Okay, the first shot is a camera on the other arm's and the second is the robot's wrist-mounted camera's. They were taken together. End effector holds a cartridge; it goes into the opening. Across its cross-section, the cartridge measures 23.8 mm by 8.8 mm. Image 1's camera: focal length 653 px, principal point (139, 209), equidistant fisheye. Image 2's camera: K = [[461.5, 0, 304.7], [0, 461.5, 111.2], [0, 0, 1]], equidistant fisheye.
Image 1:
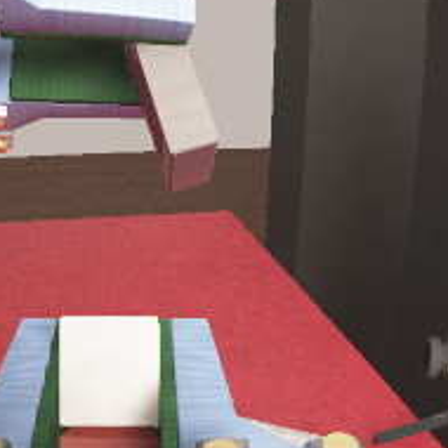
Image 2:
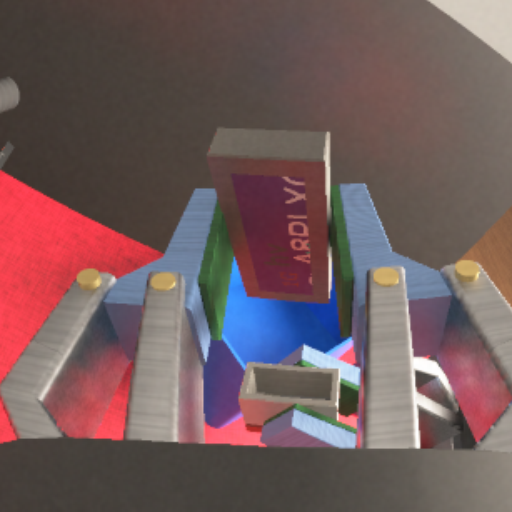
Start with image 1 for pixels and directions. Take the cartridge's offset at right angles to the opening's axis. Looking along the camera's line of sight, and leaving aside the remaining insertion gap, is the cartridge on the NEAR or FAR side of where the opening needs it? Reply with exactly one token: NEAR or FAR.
FAR

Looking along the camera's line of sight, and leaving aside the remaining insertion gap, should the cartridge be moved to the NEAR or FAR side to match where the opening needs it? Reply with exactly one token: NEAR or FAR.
NEAR

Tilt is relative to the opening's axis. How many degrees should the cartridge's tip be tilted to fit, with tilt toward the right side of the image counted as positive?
-16°

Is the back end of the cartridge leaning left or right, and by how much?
Left, 16°

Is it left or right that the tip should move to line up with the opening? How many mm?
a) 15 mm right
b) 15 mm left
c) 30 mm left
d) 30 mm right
b

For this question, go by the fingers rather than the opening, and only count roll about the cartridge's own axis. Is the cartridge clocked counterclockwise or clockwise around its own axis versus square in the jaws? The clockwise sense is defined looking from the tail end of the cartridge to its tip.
Clockwise

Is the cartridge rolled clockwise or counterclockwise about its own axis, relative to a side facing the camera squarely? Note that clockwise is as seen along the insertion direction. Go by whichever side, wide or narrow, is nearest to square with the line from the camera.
Counterclockwise
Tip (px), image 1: (192, 169)
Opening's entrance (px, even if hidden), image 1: (114, 325)
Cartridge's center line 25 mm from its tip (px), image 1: (154, 56)
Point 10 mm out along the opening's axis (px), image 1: (114, 269)
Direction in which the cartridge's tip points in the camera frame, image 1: [0.28, 0.92, -0.26]
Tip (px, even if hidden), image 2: (289, 288)
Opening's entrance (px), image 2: (290, 383)
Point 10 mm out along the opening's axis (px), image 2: (288, 365)
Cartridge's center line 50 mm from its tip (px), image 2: (271, 170)
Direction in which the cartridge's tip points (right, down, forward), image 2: [0.05, 0.78, 0.62]
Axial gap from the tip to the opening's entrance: 29 mm
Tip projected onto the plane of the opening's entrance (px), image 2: (294, 348)
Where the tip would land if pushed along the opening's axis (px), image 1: (196, 324)

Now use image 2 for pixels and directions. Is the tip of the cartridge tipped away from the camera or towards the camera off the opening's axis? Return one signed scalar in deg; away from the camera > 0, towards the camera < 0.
+16

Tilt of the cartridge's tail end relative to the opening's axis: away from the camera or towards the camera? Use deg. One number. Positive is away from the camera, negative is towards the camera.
-16

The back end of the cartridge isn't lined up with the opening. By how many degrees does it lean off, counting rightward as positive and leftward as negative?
-3°

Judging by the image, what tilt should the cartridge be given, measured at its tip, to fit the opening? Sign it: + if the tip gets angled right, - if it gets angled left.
-3°
